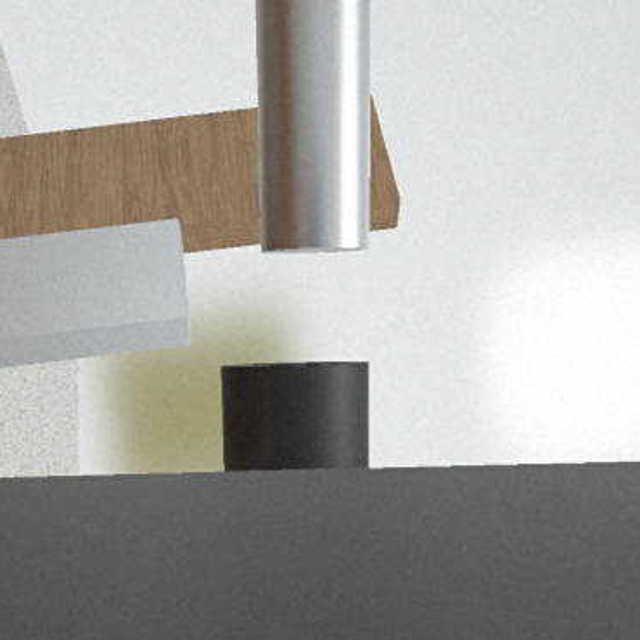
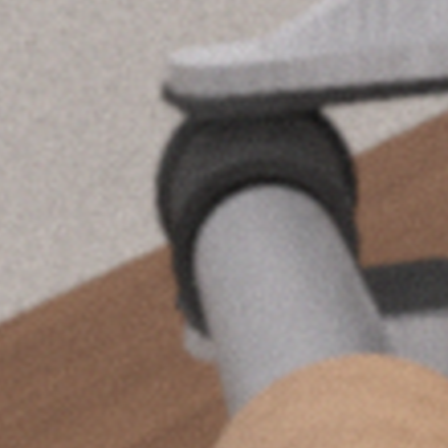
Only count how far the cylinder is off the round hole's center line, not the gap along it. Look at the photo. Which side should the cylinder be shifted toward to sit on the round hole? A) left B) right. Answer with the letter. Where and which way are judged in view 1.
A

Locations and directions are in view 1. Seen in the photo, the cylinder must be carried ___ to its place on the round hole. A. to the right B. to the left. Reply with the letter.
B

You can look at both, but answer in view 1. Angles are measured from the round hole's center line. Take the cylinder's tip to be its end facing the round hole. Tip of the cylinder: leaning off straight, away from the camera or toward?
Away

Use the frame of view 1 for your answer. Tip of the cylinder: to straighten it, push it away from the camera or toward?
Toward
